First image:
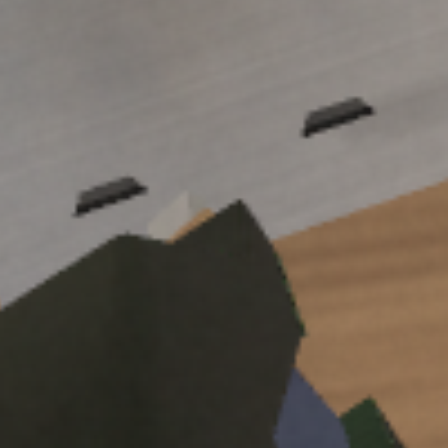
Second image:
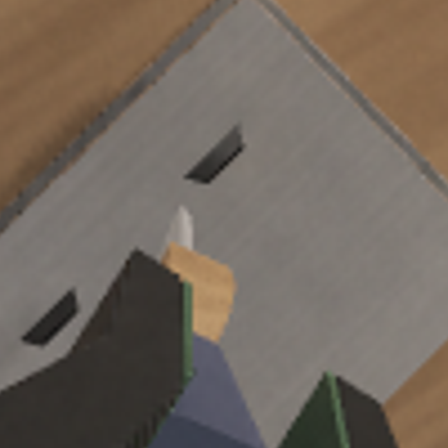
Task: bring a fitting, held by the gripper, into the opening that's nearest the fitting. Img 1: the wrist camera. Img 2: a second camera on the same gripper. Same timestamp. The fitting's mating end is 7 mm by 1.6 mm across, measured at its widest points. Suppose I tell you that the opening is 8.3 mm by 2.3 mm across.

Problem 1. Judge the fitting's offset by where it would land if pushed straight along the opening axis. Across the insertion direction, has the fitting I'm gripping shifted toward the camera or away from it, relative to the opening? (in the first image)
It has shifted toward the camera.

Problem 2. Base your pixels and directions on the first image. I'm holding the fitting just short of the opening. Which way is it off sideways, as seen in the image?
Right.

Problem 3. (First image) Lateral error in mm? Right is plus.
6 mm

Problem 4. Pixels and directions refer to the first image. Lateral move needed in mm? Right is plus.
-6 mm

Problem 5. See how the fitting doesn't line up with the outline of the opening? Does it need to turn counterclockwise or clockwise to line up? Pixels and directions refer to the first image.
clockwise

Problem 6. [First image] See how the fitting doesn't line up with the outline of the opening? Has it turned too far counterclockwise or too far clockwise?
counterclockwise

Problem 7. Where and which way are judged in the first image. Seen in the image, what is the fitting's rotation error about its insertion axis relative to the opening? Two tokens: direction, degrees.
anticlockwise 22
